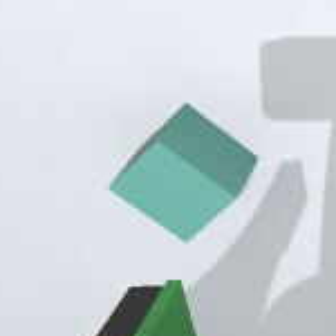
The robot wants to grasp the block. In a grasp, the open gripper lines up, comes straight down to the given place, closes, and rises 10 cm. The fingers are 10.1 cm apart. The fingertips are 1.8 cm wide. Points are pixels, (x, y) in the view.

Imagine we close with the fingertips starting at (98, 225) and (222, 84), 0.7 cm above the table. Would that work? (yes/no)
yes
